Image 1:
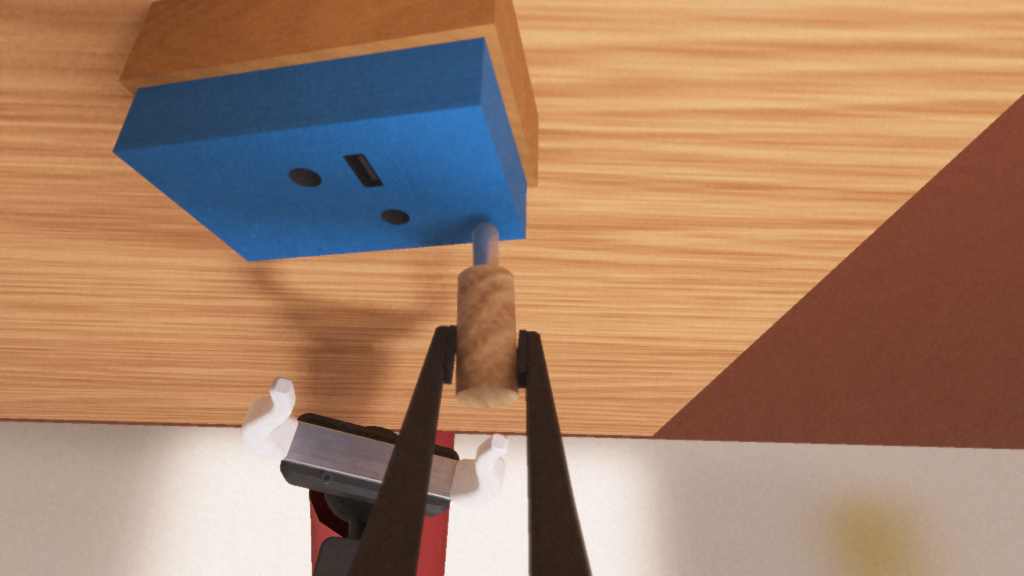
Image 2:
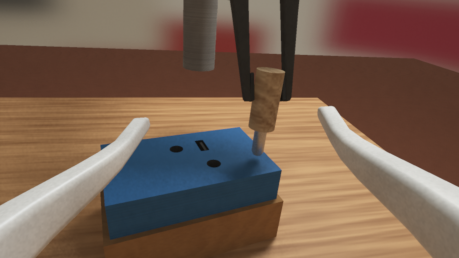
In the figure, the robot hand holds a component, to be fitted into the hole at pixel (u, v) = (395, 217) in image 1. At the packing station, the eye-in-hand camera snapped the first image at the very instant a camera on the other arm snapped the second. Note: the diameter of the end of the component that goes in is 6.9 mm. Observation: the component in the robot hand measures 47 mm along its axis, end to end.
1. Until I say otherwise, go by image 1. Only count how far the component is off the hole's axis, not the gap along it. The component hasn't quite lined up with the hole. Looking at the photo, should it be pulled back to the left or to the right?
It should be pulled back to the left.
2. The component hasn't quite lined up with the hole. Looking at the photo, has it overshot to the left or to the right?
It has overshot to the right.
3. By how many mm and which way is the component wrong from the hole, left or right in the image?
24.2 mm right
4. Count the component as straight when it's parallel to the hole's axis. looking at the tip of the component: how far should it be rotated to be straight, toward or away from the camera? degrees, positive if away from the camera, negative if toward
-5°
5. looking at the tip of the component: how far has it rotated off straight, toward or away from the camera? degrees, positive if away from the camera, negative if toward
+5°
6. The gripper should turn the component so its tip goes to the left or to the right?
So the tip goes to the right.
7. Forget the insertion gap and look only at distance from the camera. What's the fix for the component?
Move it away from the camera.
